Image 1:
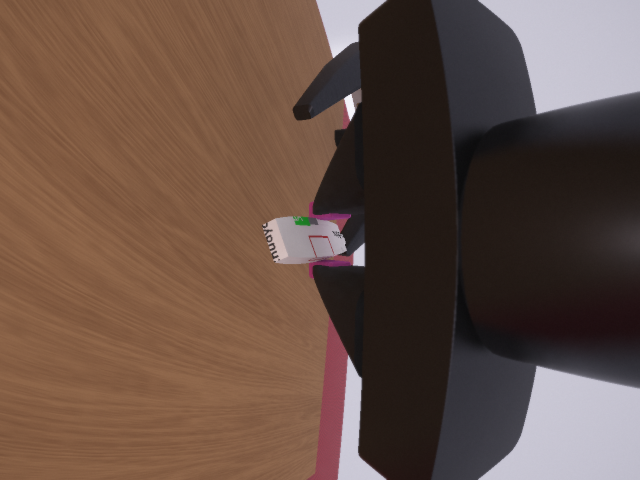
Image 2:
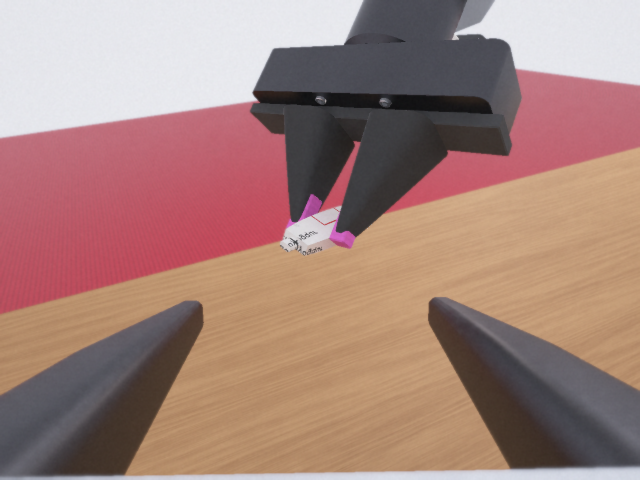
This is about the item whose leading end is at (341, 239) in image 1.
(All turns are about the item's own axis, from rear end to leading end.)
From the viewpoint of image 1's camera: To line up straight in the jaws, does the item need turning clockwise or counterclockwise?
clockwise

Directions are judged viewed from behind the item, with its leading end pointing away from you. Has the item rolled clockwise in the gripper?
no
